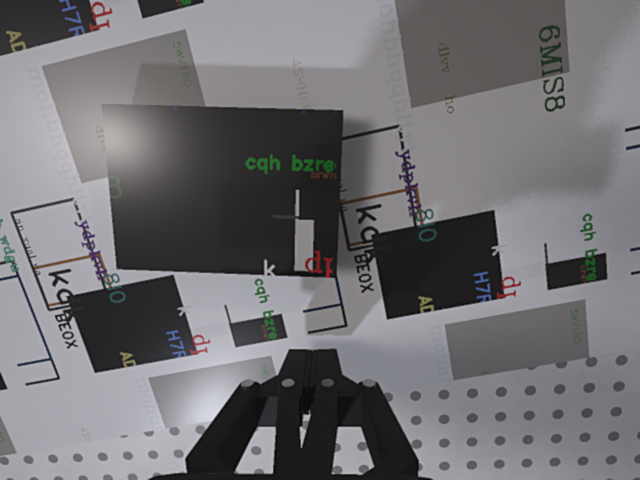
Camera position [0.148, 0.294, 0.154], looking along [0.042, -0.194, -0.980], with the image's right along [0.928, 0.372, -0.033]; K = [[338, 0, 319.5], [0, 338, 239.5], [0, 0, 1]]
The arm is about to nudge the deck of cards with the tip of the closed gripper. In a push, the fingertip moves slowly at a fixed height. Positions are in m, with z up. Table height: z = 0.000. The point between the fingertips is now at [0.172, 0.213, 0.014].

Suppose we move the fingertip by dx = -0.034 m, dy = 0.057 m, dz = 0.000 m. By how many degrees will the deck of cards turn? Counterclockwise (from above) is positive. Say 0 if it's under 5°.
17

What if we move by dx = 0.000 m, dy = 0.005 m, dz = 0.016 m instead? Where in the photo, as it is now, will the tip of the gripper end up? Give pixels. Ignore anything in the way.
[315, 371]

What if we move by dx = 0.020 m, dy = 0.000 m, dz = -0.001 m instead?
[353, 376]

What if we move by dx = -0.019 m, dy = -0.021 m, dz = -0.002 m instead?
[258, 382]

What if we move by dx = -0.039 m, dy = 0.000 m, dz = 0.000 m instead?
[233, 330]
